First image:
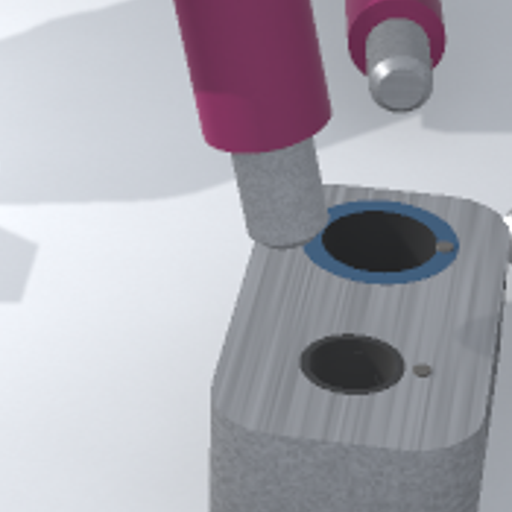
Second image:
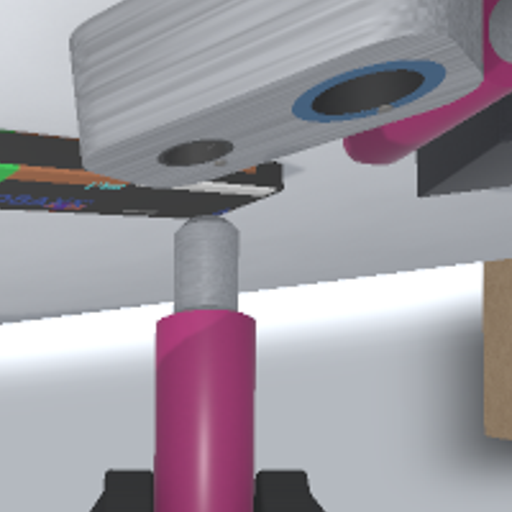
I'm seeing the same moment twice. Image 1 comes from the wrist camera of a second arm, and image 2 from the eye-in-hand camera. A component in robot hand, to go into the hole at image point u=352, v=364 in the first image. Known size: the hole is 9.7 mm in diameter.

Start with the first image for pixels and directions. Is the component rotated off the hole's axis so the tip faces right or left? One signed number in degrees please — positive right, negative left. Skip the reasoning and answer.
12
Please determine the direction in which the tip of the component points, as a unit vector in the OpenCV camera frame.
[0.19, 0.87, 0.45]
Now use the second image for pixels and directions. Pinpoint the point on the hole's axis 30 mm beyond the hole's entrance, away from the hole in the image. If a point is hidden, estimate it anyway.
[211, 356]
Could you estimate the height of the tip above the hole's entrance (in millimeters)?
12.3 mm
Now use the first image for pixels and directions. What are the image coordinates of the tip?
[290, 234]
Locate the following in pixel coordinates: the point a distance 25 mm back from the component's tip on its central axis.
[248, 29]
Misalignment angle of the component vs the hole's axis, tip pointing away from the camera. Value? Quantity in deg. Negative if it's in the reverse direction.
-2
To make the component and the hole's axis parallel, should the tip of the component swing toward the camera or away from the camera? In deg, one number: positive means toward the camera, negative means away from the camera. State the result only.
-2
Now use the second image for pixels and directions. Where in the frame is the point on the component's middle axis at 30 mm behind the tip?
[204, 437]
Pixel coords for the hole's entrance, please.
[195, 153]
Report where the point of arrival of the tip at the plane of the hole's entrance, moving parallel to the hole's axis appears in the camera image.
[198, 130]
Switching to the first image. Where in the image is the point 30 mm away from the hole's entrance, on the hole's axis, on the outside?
[365, 125]
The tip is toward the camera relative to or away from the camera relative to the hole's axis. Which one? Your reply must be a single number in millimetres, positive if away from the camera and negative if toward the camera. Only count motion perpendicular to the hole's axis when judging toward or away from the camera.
6.4
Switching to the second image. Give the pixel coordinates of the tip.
[206, 224]
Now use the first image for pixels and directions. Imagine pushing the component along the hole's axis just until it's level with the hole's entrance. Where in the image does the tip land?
[286, 328]
